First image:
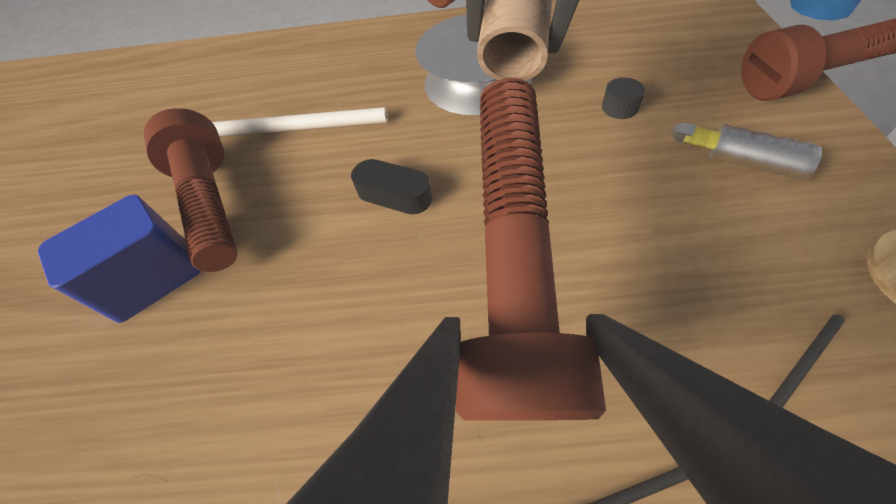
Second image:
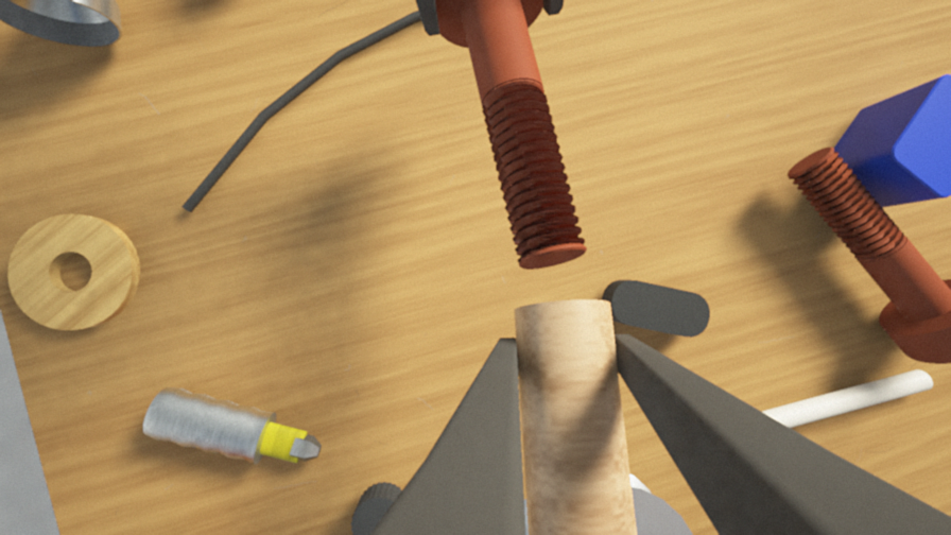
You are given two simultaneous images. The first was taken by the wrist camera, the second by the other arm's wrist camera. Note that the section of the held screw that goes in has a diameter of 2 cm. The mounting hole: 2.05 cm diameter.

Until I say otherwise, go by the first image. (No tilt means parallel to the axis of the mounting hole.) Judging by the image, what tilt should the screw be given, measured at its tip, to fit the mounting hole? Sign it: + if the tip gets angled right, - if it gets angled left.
9°
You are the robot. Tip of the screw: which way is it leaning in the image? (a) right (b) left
b
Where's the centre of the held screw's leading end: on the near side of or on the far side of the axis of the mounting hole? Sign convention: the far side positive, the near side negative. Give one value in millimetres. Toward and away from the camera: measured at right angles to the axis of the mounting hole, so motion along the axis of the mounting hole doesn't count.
4.5
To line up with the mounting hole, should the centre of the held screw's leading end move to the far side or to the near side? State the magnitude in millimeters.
4.5 mm to the near side
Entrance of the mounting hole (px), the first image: [511, 56]
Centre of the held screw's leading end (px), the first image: [507, 97]
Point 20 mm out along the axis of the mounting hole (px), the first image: [505, 102]
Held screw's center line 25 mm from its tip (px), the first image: [511, 157]
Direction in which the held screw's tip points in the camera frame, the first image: [-0.01, -0.93, 0.37]
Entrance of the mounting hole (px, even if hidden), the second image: [561, 307]
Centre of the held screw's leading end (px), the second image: [553, 259]
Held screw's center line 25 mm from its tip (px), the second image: [532, 178]
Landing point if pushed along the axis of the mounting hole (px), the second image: [557, 309]
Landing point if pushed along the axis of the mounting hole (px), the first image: [511, 66]
